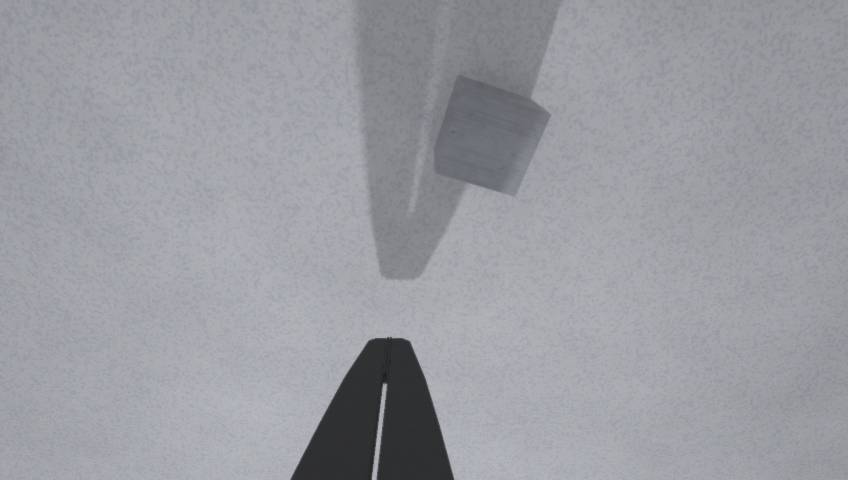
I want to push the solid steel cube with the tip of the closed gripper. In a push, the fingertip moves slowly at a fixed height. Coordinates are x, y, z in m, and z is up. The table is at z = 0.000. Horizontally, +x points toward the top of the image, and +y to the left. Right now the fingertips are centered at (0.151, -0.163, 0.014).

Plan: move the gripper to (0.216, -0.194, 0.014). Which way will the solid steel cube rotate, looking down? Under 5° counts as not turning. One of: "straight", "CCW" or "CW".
CCW

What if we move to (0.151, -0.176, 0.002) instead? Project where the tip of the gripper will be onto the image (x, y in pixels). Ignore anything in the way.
(430, 318)

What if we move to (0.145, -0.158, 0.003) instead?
(375, 335)

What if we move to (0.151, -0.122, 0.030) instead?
(235, 381)

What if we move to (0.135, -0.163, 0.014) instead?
(391, 380)
